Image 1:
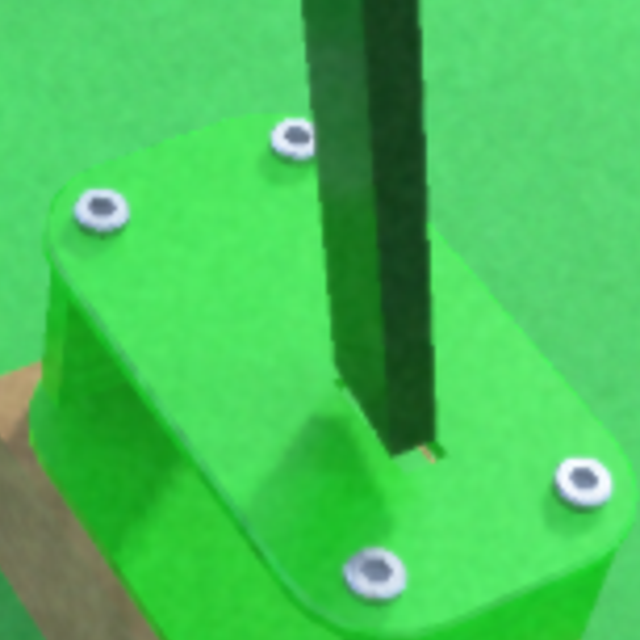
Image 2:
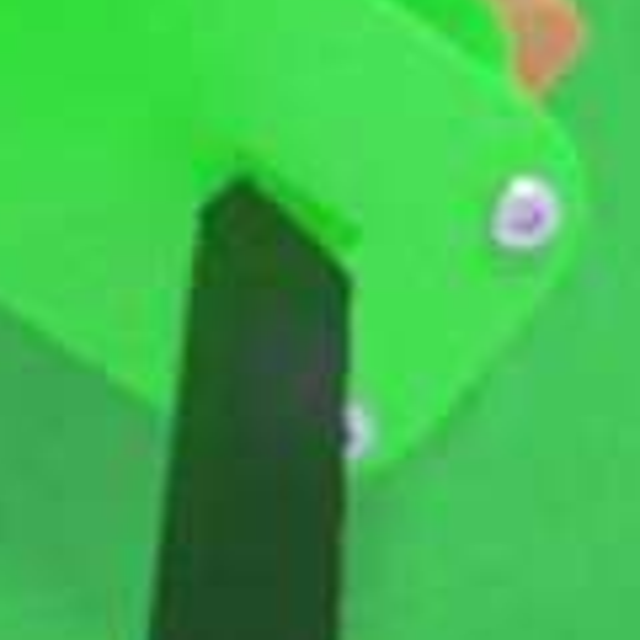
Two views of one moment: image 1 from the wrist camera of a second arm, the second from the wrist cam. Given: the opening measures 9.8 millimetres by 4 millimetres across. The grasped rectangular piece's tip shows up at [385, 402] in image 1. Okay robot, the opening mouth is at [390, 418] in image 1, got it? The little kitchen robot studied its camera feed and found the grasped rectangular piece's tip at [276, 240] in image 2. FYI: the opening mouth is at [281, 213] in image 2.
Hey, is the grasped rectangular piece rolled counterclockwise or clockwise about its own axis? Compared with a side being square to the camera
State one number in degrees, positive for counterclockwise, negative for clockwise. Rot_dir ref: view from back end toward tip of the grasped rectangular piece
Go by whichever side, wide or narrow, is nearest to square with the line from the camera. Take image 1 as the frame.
23
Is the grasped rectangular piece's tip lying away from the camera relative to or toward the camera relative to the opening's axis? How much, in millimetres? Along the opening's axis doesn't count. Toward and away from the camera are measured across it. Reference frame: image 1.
Toward, 0.6 mm
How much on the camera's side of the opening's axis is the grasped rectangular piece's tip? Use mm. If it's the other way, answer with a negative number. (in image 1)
0.6
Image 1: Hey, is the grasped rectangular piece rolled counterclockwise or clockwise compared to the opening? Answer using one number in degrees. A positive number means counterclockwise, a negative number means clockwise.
-8
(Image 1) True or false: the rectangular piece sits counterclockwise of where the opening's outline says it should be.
False.
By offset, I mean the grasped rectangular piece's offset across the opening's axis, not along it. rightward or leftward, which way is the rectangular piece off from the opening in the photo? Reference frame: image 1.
leftward
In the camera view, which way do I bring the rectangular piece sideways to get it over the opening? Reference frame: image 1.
To the right
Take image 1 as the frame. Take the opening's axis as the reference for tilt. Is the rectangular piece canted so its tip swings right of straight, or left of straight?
Right
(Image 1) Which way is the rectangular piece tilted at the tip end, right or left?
Right
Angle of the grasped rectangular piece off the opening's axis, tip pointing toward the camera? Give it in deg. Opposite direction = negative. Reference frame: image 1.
-5
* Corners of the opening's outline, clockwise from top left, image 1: [332, 381], [375, 363], [449, 455], [405, 474]
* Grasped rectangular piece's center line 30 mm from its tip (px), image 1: [366, 115]
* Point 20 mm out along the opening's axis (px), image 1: [438, 230]
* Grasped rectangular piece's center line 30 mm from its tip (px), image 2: [252, 553]
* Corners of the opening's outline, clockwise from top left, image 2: [238, 145], [364, 232], [323, 280], [197, 195]
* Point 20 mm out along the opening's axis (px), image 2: [332, 370]
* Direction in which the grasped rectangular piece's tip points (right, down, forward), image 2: [0.05, -0.45, 0.89]
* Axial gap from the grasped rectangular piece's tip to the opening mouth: 2.3 mm
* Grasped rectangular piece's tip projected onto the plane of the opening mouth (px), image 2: [271, 224]
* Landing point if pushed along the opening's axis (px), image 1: [379, 422]
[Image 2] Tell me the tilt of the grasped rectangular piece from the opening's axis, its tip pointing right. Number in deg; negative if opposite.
12
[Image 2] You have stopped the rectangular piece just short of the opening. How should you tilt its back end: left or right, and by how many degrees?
Right, 12°
